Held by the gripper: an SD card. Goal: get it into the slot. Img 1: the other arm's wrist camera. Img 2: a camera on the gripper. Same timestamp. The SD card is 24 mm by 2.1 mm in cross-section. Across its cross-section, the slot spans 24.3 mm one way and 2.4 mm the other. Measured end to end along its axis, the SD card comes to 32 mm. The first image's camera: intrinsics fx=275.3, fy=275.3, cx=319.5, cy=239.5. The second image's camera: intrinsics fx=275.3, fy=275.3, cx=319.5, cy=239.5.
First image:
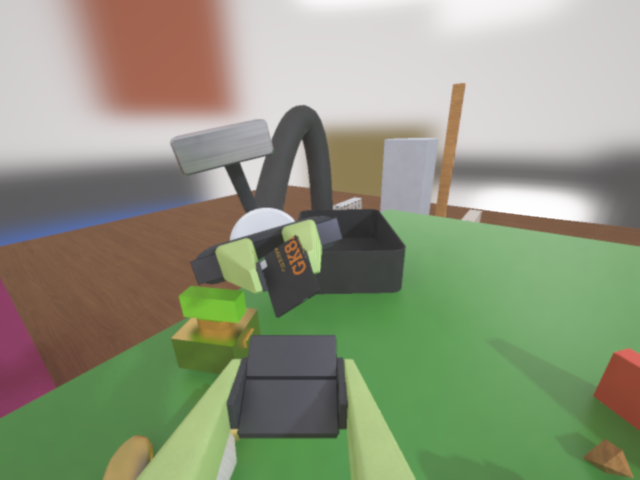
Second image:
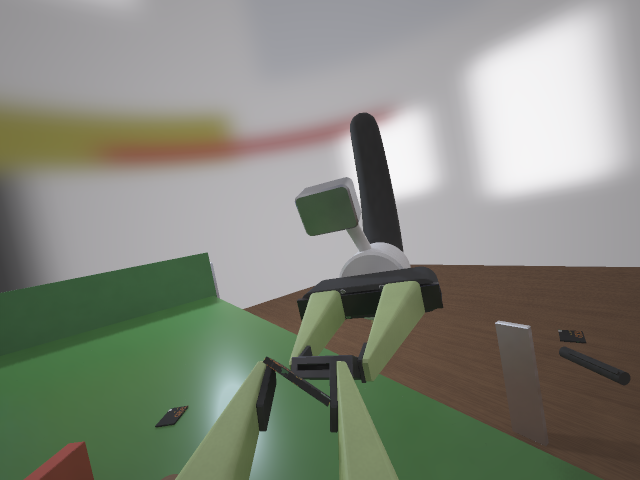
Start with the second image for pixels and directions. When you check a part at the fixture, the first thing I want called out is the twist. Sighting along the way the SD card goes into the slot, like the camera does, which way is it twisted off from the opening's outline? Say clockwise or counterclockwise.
clockwise
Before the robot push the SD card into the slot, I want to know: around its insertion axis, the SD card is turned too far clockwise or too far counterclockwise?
Too far clockwise
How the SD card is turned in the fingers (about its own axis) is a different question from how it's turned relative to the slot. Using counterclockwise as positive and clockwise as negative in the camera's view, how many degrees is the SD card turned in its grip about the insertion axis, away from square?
-30°
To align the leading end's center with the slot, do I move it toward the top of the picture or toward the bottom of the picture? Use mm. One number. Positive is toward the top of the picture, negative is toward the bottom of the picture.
7
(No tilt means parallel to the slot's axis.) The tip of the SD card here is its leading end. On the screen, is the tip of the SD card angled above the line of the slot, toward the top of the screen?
No
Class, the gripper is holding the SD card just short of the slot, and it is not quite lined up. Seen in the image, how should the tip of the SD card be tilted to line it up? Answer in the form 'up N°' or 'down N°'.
up 2°
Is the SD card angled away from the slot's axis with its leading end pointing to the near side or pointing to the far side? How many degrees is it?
Far side, 21 degrees
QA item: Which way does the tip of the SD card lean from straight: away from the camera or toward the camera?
The tip leans 21° away from the camera.
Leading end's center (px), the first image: [298, 304]
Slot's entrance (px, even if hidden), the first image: [294, 338]
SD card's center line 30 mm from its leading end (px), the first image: [279, 251]
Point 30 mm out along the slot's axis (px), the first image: [298, 270]
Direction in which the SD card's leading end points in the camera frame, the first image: [0.36, 0.76, -0.54]
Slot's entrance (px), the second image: [320, 366]
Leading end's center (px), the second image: [304, 382]
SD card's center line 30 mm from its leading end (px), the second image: [296, 380]
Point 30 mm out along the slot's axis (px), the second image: [289, 361]
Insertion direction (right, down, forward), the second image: [0.39, 0.44, 0.81]
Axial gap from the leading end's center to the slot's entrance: 17 mm
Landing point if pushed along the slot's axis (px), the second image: [319, 383]
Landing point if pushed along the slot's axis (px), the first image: [296, 343]
